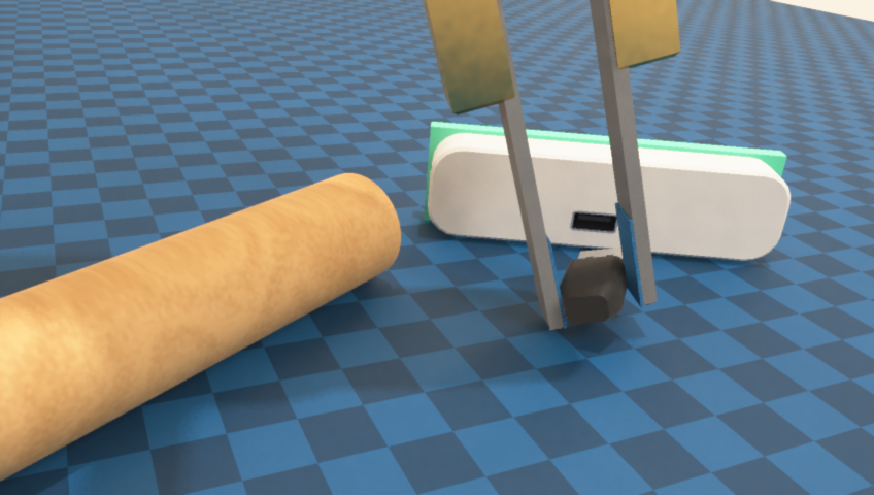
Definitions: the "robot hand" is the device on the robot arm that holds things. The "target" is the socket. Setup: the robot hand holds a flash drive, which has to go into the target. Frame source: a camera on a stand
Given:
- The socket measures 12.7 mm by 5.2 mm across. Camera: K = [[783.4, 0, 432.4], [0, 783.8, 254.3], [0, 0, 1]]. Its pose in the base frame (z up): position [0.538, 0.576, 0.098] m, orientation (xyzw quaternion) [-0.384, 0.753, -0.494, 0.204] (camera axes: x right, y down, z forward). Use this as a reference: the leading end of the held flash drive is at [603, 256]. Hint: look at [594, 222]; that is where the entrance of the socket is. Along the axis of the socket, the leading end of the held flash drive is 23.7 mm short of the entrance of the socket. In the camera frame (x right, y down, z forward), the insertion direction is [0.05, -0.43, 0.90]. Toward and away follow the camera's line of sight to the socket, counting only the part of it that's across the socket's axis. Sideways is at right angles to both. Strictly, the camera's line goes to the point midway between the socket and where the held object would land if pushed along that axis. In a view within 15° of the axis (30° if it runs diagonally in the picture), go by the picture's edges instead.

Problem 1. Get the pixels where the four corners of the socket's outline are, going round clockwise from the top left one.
[574, 212], [617, 215], [614, 231], [571, 228]
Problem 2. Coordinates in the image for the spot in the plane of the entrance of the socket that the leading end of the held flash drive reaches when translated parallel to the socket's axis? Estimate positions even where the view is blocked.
[591, 222]
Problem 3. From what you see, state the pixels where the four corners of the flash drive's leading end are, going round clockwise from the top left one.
[580, 251], [624, 246], [627, 262], [582, 266]
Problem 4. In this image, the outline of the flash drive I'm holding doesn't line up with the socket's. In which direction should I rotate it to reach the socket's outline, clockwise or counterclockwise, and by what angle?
Clockwise, 18°.
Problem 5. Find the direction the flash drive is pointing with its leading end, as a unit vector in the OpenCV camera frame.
[0.31, -0.37, 0.88]
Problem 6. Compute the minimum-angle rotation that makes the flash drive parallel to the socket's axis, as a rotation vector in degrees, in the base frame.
[-1, -1, 15]
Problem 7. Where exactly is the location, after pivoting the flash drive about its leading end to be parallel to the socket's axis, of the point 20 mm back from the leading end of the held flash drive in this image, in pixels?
[615, 291]
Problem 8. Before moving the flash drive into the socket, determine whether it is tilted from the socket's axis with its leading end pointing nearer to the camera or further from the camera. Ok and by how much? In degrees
8 degrees further
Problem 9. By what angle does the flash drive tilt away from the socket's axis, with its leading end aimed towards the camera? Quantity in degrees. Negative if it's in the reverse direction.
-8
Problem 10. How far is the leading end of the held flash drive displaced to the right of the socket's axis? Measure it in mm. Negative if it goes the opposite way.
-0.8
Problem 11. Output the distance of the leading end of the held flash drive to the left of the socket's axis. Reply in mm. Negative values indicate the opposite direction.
0.8
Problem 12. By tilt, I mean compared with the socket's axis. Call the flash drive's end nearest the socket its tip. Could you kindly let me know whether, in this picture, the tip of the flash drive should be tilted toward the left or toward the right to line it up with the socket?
The tip should be tilted toward the left.
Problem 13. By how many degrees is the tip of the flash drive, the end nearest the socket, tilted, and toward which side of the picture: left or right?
13° to the right
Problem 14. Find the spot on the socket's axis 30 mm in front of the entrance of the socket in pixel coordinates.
[609, 266]
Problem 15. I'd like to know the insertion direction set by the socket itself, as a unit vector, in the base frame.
[0.75, -0.66, 0.00]
